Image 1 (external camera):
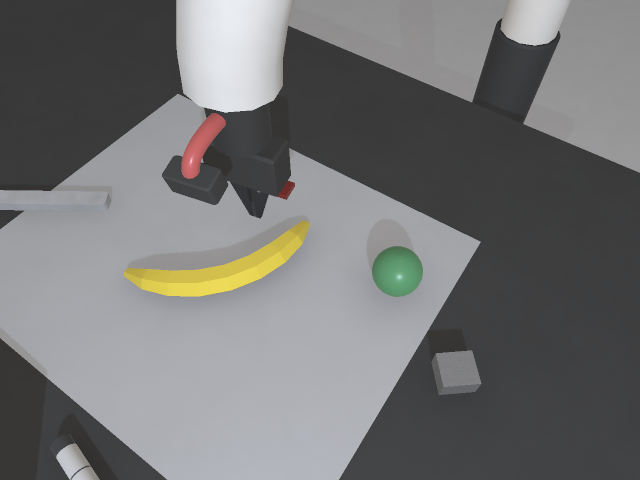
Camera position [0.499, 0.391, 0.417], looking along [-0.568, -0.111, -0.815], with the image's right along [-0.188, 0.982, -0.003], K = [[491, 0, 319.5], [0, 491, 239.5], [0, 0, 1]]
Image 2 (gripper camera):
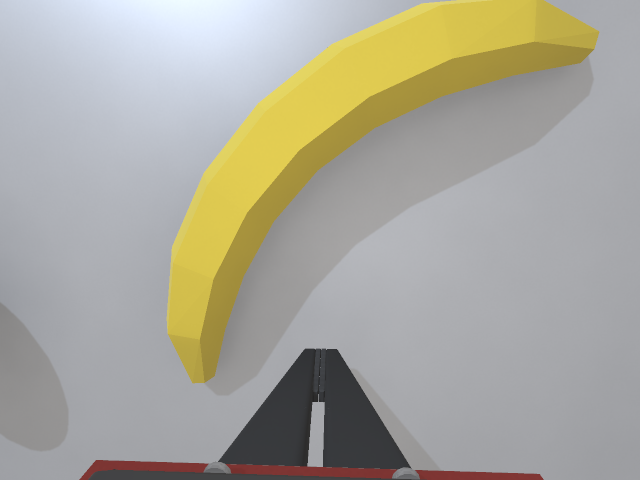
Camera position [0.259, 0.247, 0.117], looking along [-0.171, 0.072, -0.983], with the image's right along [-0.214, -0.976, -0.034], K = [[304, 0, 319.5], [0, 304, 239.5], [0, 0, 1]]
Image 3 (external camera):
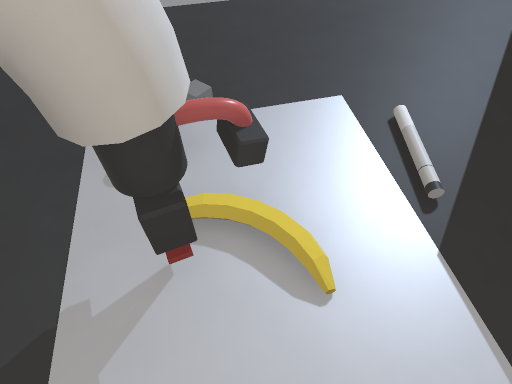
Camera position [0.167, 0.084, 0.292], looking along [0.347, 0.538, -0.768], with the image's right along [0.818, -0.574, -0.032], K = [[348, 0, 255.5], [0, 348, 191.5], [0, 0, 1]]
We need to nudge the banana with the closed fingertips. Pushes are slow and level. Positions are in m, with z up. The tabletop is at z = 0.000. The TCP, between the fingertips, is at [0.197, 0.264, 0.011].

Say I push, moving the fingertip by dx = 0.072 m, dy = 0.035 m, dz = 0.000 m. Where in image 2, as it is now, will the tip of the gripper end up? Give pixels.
[180, 186]

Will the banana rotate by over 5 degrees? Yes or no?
Yes
